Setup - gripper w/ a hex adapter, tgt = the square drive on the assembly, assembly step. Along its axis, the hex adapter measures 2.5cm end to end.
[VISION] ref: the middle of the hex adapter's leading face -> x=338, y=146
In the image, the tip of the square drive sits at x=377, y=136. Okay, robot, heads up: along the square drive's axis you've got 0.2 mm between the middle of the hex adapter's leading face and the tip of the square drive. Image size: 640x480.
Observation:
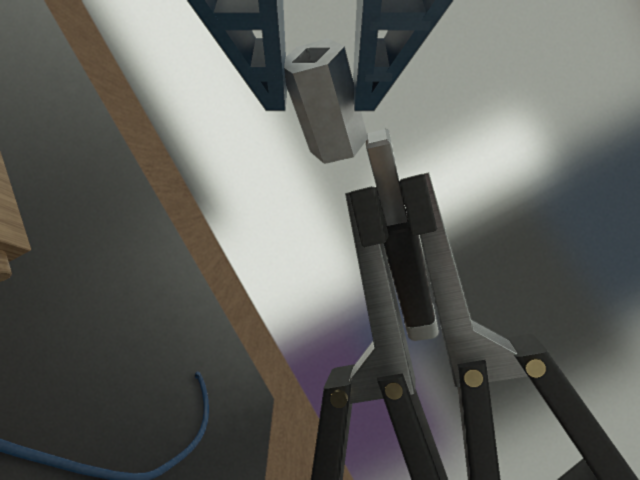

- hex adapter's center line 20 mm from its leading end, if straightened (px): x=316, y=74
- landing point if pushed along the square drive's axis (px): x=338, y=146
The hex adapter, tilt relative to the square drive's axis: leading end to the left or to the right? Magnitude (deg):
0°
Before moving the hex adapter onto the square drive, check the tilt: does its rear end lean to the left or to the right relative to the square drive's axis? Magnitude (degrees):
0°
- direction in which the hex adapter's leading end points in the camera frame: [0.28, 0.68, 0.68]
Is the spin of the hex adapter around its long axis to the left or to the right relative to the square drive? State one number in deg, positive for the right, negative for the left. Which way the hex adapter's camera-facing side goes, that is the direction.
-30
